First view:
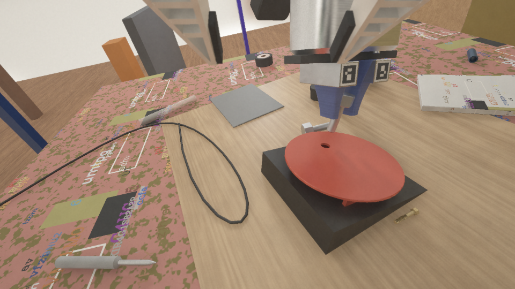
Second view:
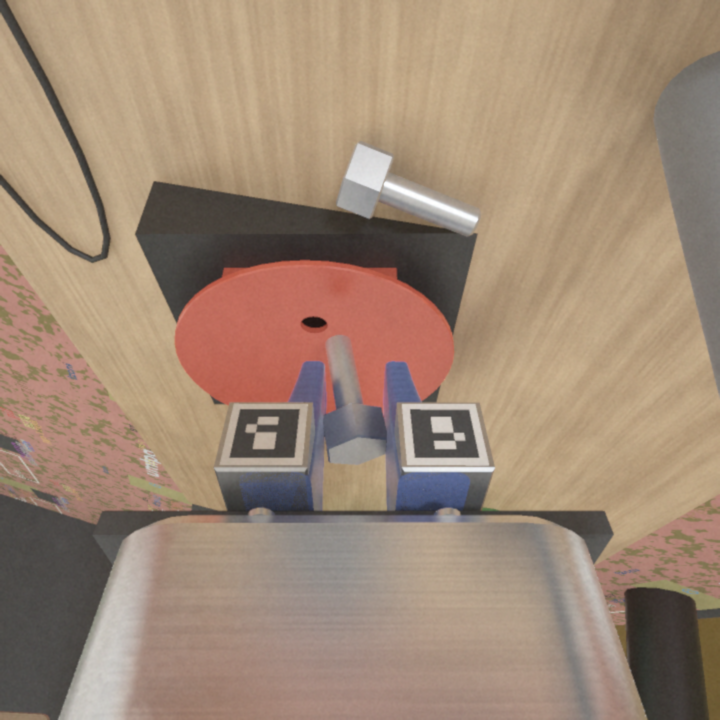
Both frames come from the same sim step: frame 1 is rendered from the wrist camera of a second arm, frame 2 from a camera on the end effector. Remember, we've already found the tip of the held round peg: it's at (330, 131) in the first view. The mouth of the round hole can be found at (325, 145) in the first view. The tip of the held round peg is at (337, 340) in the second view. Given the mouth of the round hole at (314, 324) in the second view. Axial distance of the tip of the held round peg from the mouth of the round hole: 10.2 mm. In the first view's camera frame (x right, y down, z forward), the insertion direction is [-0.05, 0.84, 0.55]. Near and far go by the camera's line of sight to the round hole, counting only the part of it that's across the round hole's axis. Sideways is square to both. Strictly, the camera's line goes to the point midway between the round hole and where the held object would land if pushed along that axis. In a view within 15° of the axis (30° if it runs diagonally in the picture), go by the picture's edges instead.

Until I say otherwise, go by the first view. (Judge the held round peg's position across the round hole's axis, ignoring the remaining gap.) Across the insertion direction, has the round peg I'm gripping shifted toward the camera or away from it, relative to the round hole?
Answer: It has shifted away from the camera.

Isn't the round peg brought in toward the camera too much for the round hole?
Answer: No

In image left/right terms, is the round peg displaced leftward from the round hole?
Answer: No

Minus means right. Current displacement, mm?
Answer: -1 mm

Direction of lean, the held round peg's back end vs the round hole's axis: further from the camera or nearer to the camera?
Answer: Further

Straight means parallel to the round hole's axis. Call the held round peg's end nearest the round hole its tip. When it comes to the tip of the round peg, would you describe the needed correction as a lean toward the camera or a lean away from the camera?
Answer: Away
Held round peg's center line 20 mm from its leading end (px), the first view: (338, 110)
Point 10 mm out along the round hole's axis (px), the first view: (327, 135)
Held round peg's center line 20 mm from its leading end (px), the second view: (348, 399)
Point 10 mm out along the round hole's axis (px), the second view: (312, 350)
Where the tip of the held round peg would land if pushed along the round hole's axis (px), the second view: (338, 313)
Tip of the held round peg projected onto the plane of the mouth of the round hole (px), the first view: (328, 140)
